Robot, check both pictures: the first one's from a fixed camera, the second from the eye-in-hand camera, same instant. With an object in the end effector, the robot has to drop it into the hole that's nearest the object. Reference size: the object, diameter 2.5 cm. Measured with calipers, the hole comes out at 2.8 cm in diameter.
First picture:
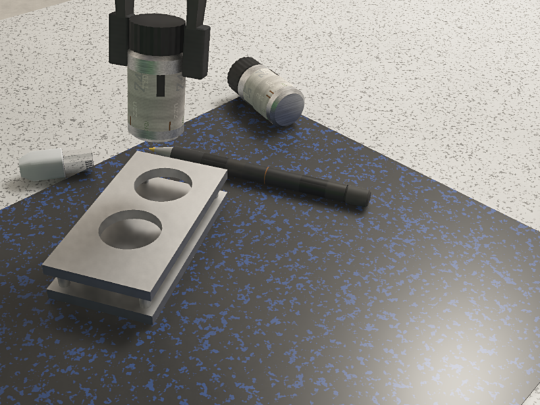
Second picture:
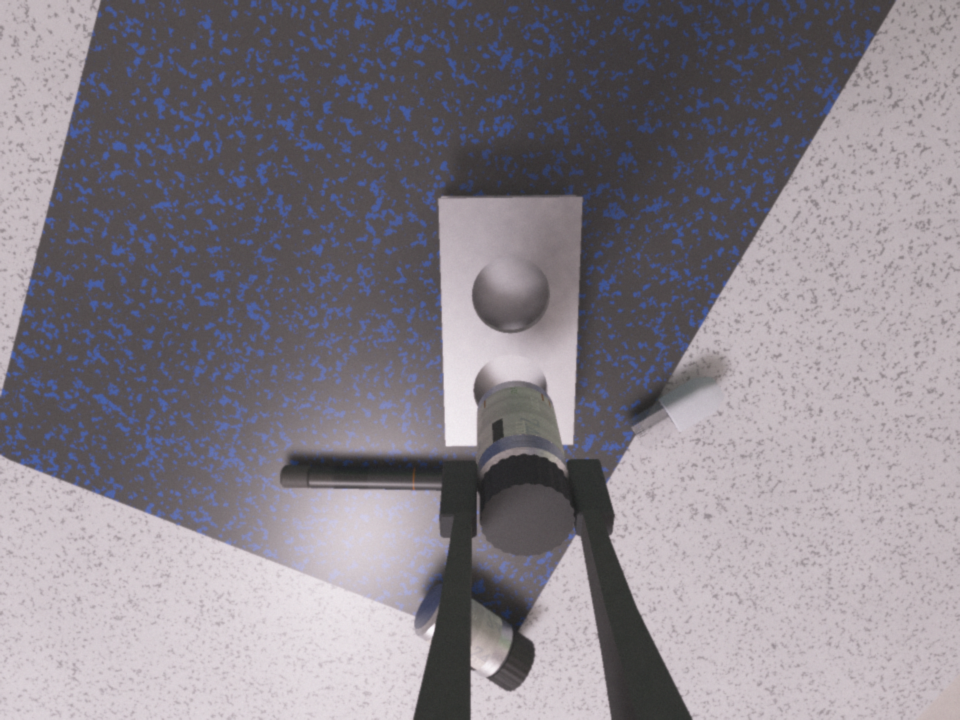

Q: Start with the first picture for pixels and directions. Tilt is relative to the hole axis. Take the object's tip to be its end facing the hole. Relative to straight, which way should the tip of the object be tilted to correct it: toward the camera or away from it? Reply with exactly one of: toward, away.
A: away

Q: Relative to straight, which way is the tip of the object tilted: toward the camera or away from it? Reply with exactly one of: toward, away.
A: toward

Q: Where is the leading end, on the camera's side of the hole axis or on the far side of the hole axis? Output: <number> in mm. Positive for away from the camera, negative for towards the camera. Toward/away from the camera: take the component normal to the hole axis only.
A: -4.2

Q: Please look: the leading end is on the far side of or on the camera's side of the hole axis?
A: Camera's side

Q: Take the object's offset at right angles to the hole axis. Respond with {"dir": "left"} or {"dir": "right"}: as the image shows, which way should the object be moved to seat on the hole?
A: {"dir": "right"}

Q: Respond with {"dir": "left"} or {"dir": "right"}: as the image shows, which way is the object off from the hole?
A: {"dir": "left"}
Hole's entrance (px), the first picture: (163, 184)
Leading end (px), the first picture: (155, 133)
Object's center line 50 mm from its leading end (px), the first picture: (157, 23)
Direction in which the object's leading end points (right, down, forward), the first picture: [-0.08, 0.89, 0.46]
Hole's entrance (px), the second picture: (510, 390)
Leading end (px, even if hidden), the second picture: (515, 411)
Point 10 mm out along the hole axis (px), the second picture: (511, 400)
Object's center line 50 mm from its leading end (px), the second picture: (527, 517)
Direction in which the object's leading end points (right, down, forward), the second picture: [-0.01, -0.46, 0.89]
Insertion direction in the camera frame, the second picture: [0.00, -0.30, 0.95]
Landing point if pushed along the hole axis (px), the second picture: (510, 378)
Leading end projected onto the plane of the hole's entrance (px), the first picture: (159, 189)
